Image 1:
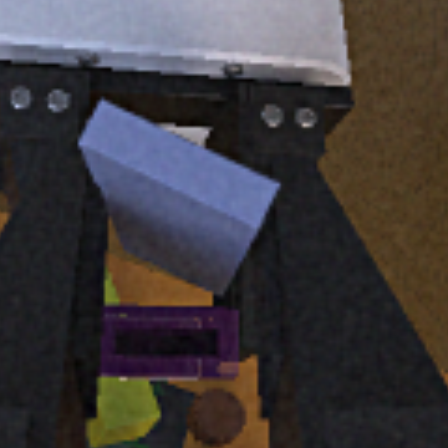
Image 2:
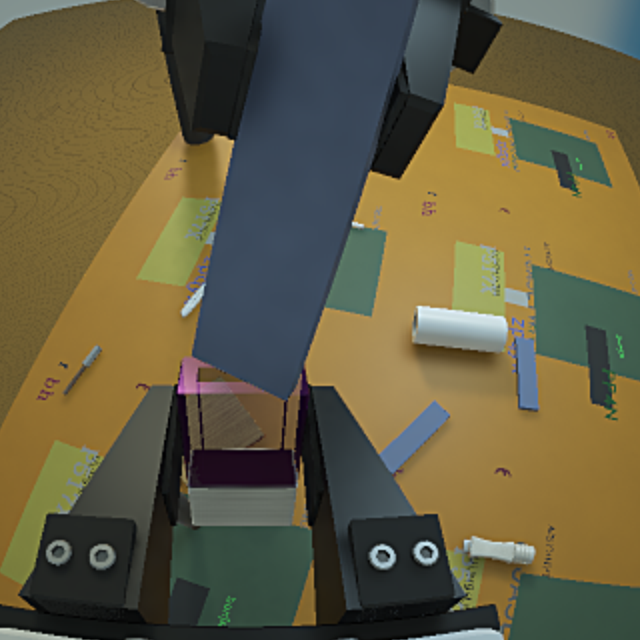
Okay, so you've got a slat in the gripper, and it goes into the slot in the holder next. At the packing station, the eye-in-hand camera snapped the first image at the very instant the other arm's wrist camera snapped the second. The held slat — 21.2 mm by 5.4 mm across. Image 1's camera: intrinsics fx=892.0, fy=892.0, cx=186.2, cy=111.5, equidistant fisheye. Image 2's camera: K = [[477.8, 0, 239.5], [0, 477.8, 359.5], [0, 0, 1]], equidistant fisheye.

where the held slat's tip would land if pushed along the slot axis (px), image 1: [166, 269]
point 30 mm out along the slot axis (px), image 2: [242, 258]
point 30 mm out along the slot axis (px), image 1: [200, 334]
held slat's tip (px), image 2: [243, 372]
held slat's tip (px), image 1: [178, 261]
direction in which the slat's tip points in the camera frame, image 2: [-0.20, 0.79, 0.58]
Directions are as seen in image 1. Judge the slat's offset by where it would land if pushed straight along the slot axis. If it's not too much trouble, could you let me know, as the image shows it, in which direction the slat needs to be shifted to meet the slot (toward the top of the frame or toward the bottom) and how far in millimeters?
Toward the bottom of the frame, 15.1 mm
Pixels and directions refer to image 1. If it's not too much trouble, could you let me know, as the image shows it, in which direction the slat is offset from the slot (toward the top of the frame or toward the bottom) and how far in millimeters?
Toward the top of the frame, 15.1 mm
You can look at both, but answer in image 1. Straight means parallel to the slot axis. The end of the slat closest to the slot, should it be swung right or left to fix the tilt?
It should be swung left.
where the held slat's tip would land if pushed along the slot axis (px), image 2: [243, 417]
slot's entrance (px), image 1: [166, 341]
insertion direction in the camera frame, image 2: [0.00, 0.81, 0.59]
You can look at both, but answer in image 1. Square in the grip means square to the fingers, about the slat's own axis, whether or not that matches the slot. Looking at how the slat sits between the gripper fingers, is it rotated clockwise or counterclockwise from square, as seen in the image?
Clockwise
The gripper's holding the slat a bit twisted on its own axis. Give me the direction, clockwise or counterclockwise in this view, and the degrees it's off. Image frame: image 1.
Clockwise, 26°
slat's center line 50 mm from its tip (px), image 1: [178, 215]
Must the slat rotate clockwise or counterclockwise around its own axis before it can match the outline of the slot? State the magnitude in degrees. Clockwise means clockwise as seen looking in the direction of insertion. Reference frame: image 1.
counterclockwise, 26°
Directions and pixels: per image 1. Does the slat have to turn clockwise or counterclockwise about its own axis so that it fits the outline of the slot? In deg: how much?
counterclockwise, 26°
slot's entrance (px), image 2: [242, 374]
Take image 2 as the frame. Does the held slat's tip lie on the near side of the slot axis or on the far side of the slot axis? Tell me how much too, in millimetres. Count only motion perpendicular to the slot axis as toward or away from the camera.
near side, 15.1 mm
